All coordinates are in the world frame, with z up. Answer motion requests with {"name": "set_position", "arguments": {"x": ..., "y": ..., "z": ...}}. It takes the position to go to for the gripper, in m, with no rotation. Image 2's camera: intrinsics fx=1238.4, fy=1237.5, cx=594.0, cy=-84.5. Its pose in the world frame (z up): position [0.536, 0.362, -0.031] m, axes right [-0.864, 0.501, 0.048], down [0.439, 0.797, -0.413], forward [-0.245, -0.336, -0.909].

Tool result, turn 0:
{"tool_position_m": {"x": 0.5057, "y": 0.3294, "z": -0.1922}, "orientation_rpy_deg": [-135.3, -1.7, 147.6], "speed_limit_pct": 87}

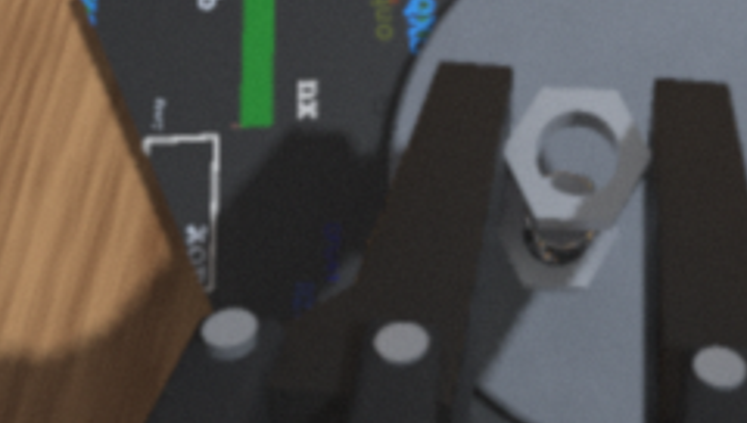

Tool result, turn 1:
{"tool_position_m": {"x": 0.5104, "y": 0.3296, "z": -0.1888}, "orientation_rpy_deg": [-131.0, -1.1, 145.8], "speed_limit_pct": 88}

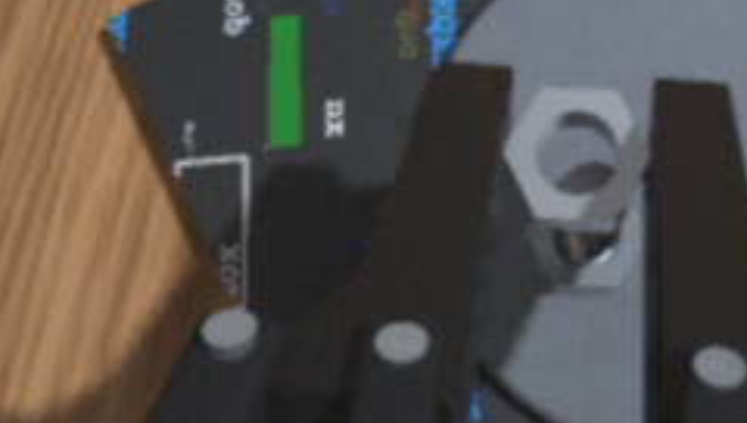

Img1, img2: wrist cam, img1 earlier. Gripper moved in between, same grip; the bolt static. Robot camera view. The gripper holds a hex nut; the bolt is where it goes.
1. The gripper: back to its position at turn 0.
{"name": "set_position", "arguments": {"x": 0.5057, "y": 0.3294, "z": -0.1922}}
